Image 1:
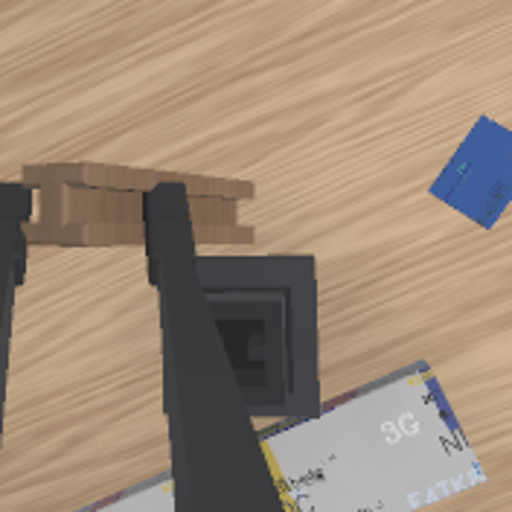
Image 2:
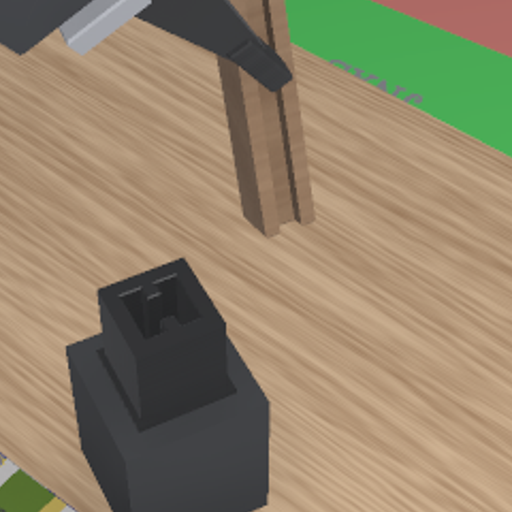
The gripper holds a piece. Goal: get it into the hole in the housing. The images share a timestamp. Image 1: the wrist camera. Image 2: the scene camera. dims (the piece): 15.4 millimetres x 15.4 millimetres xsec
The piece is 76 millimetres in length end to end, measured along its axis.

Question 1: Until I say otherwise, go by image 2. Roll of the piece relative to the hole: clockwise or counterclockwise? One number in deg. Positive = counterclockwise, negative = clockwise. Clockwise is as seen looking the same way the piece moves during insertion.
-1

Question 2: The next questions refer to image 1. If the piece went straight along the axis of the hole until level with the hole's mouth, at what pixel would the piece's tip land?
(232, 214)

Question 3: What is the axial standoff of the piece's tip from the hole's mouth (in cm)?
1.9 cm

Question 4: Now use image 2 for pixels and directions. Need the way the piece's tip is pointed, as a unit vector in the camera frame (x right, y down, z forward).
[0.17, 0.88, 0.44]

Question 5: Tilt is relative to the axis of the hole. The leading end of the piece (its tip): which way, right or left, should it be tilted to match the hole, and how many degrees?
Left, 8°

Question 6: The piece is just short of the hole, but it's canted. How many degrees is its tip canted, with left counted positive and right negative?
-8°

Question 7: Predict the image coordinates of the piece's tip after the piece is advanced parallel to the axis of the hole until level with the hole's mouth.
(278, 265)

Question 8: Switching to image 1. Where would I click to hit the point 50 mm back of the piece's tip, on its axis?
(123, 208)

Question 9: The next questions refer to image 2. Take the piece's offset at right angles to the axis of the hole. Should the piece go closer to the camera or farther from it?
Closer

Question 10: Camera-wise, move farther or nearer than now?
Nearer

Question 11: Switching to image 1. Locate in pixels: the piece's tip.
(226, 213)

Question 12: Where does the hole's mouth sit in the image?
(230, 352)

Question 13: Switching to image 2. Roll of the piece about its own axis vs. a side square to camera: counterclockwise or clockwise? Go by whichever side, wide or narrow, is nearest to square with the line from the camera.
counterclockwise

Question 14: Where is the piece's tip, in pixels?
(279, 220)

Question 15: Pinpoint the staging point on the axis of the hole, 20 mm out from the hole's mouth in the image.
(157, 259)

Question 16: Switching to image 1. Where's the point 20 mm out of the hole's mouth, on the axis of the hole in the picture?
(224, 363)

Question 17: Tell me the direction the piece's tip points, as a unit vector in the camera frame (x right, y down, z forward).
[0.55, 0.03, 0.84]

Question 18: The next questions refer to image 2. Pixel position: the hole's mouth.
(160, 306)

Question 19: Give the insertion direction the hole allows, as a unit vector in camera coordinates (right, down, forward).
[0.04, 0.69, 0.72]

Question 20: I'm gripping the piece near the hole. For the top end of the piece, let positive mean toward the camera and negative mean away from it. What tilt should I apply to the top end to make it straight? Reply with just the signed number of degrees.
19

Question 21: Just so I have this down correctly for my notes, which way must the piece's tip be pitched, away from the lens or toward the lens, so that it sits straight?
Away

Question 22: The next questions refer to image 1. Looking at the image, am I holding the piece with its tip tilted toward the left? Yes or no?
No

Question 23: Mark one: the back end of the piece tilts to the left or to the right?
left
